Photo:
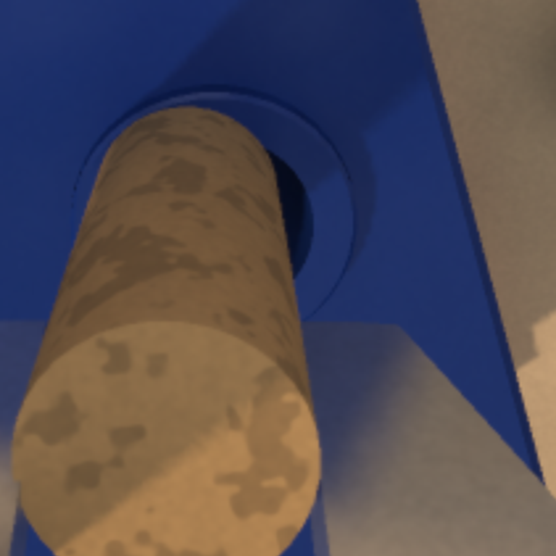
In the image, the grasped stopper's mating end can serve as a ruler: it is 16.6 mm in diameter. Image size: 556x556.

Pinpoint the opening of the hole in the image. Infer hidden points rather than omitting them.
(214, 228)
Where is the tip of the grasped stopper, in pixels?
(186, 192)
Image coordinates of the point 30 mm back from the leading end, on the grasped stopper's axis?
(171, 387)
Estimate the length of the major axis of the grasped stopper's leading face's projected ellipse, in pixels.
180 px
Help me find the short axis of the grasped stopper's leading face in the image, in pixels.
167 px
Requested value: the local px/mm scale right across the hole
11.6
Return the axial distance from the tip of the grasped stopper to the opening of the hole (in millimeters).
1 mm
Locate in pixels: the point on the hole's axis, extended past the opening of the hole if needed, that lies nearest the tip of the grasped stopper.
(214, 231)
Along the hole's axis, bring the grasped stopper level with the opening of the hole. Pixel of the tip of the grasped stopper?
(186, 188)
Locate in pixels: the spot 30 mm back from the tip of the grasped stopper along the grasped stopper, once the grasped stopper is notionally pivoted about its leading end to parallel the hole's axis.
(187, 410)
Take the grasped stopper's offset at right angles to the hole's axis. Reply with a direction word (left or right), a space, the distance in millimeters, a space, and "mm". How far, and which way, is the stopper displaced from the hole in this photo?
left 2 mm
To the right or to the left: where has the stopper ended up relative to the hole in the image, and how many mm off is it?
To the left, 2 mm
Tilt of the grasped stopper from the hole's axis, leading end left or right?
Right
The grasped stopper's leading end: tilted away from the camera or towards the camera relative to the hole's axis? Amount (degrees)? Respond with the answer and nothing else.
Away, 3°
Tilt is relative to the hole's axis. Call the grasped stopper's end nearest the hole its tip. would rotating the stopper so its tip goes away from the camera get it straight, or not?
no
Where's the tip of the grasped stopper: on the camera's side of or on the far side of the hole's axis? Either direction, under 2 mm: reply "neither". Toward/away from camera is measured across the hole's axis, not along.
Camera's side
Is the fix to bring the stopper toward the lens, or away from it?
Away from the lens, 4 mm.
